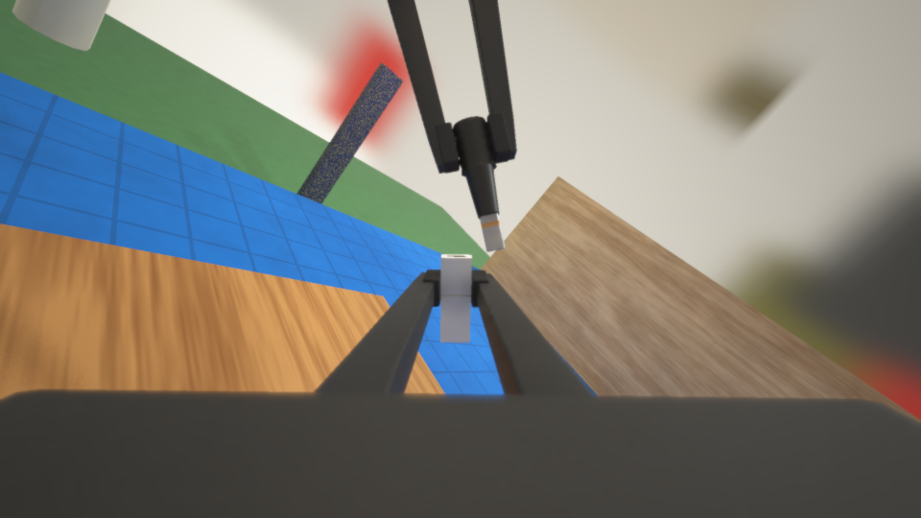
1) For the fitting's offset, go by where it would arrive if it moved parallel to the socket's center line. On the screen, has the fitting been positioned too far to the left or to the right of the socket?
It has been positioned too far to the right.

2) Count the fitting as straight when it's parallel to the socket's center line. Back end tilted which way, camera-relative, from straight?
Away from the camera.

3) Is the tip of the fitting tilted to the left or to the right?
The tip is tilted to the right.

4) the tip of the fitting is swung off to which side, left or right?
right

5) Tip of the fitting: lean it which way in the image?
Left
